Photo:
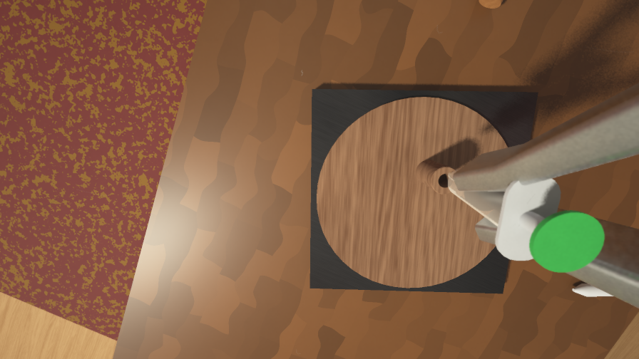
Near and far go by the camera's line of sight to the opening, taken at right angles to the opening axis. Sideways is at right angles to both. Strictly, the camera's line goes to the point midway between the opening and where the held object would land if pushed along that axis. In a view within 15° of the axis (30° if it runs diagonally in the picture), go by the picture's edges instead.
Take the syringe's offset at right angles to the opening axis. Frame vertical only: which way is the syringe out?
Toward the top
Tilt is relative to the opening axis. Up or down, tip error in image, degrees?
Up 3°
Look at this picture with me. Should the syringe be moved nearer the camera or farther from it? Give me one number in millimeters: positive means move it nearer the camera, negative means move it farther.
-5.3 mm
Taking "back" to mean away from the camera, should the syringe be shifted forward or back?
back
